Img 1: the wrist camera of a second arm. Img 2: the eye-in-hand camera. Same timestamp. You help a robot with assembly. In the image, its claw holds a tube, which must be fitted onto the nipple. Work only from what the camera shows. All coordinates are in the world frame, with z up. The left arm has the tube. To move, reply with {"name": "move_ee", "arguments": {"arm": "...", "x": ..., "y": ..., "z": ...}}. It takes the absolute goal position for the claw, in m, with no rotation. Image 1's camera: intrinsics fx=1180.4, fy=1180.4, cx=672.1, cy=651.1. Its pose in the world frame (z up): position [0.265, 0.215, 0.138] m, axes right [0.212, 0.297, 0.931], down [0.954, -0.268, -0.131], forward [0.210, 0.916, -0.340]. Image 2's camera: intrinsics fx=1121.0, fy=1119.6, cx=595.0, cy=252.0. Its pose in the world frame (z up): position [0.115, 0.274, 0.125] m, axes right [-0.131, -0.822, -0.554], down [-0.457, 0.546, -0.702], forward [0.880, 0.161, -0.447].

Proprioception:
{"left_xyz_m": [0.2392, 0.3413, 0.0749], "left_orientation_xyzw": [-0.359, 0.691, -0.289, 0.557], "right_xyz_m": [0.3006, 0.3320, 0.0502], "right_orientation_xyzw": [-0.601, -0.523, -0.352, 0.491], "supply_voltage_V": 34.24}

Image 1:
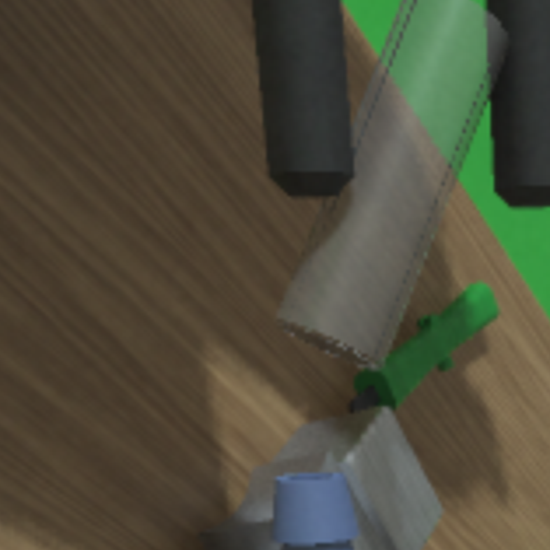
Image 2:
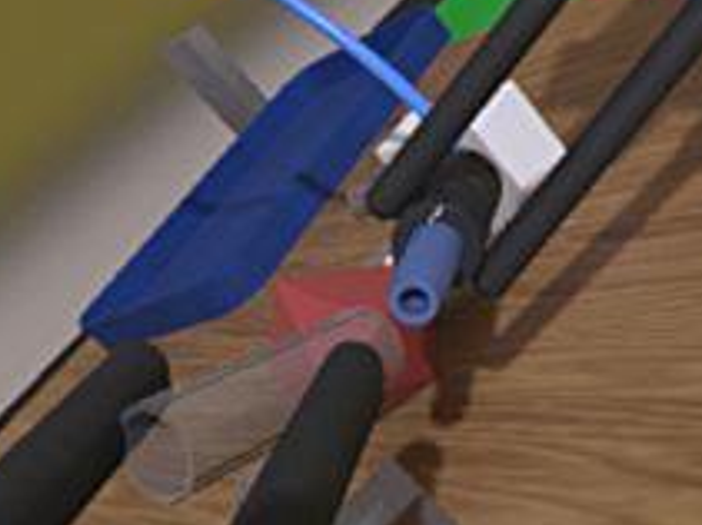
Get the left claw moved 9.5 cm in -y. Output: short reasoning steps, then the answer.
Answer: Now at [0.2392, 0.3413, 0.0749]
Move by [0.0000, -0.0950, 0.0000]
x: 0.2392 + 0.0000 = 0.2392
y: 0.3413 - 0.0950 = 0.2463
z: 0.0749 + 0.0000 = 0.0749
Answer: {"name": "move_ee", "arguments": {"arm": "left", "x": 0.2392, "y": 0.2463, "z": 0.0749}}

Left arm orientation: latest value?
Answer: [-0.359, 0.691, -0.289, 0.557]

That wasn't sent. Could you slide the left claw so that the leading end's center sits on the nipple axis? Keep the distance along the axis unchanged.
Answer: {"name": "move_ee", "arguments": {"arm": "left", "x": 0.2390, "y": 0.3369, "z": 0.0740}}
